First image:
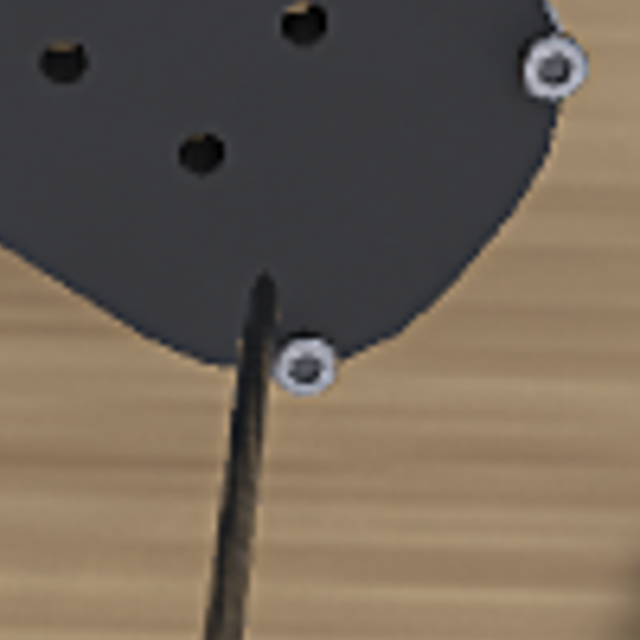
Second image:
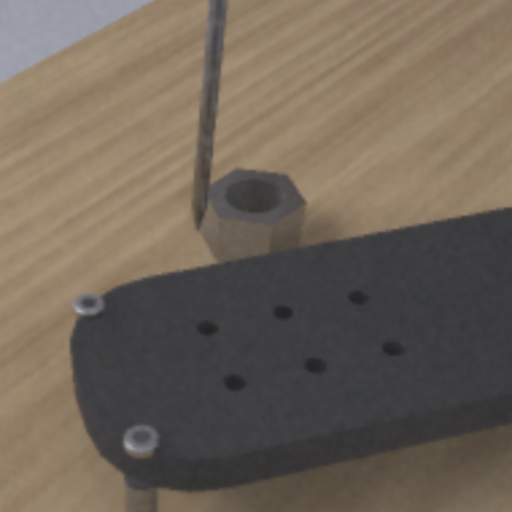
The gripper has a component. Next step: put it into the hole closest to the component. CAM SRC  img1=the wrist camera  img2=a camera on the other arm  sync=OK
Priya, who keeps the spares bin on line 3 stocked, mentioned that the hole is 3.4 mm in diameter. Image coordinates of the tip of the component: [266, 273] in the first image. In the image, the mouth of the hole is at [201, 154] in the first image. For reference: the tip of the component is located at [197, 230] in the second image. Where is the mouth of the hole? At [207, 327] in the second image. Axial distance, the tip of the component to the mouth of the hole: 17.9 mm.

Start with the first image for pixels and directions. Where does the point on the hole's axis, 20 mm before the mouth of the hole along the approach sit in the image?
[223, 271]

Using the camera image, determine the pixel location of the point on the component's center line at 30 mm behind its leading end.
[233, 547]

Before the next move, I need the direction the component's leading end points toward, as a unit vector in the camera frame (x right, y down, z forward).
[0.14, -0.39, 0.91]

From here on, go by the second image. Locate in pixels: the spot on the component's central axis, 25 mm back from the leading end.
[217, 15]

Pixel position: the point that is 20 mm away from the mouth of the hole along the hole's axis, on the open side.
[218, 209]

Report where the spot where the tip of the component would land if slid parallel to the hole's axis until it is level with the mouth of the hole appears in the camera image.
[190, 334]

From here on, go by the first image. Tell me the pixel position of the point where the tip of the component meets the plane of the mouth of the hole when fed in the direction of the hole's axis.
[242, 168]

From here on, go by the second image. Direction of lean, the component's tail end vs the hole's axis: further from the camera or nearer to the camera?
further

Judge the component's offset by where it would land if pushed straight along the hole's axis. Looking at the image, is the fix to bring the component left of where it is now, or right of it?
The fix is to bring it right.

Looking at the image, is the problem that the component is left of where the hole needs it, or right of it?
It's left of it.

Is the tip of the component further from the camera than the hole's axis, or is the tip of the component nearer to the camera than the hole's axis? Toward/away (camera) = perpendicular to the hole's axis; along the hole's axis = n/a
nearer

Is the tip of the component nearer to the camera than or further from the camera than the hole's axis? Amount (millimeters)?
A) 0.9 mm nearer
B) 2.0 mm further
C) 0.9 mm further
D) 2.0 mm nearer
D

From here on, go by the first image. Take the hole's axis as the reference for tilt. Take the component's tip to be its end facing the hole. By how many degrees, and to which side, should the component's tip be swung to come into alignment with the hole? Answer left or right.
10 degrees, left

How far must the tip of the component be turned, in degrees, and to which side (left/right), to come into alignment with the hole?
10 degrees, left
